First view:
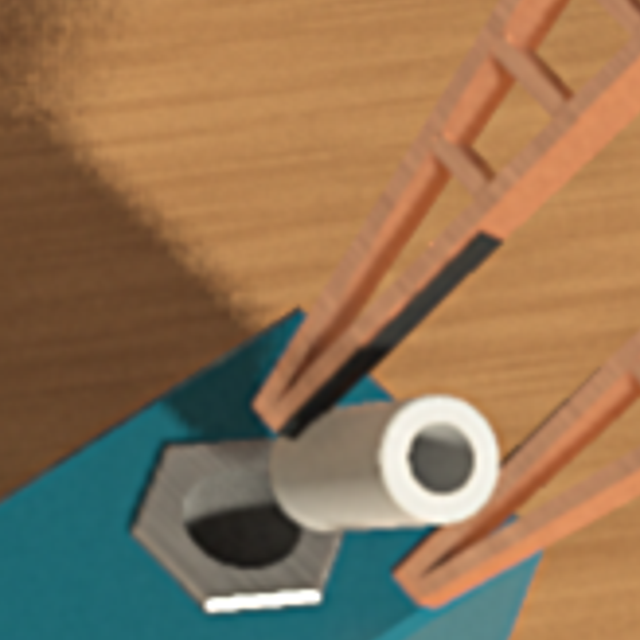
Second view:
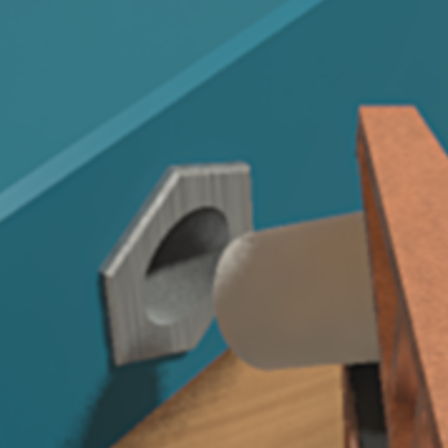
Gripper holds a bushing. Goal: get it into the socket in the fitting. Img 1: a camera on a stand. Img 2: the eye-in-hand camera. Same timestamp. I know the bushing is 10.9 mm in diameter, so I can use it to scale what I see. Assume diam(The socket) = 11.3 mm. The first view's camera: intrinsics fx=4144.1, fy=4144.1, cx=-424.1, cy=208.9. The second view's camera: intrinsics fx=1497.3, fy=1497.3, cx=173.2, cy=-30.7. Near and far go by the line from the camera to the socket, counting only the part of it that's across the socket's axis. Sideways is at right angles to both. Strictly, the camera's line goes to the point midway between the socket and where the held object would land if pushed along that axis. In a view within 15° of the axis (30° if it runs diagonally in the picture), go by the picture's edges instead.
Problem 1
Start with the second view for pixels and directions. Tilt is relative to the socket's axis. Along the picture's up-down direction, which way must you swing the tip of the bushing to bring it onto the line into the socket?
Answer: Upward
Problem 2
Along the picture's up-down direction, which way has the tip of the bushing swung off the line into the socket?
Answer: Downward
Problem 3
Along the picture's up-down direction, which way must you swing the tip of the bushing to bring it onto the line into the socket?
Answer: Upward
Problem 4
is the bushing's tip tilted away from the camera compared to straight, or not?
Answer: yes
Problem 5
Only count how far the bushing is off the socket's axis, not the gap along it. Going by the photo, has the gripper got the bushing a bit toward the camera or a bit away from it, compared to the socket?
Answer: A bit toward the camera, 5.9 mm.
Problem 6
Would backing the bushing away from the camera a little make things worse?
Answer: No
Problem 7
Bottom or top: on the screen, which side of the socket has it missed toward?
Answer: top
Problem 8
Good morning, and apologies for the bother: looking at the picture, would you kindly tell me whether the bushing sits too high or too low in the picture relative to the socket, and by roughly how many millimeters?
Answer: Too high, by 0.7 mm
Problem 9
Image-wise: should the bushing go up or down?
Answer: Down
